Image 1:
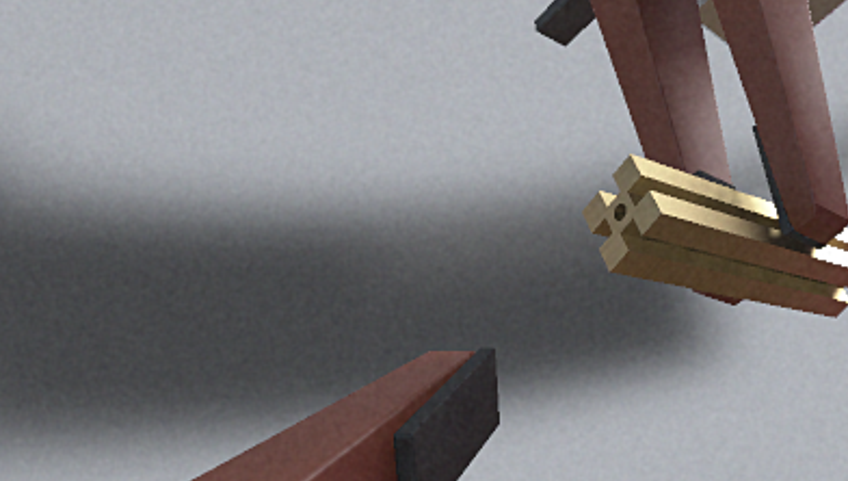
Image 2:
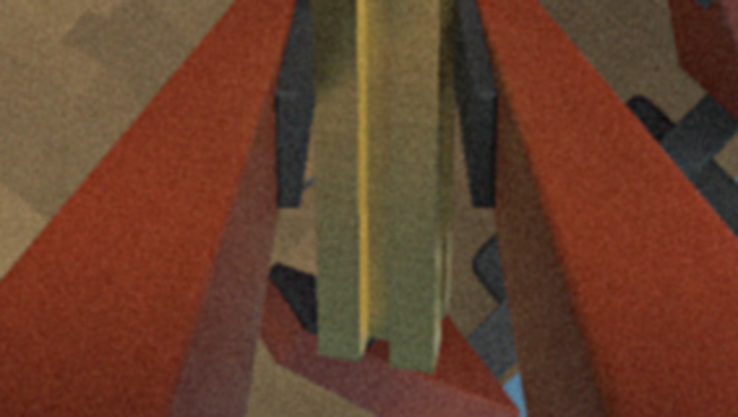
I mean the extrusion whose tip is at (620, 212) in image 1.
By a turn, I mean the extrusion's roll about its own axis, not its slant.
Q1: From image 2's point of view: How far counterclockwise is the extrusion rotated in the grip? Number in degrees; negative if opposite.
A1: -12

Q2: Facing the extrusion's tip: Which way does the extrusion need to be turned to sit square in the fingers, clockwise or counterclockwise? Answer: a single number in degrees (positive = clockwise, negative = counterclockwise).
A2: 12
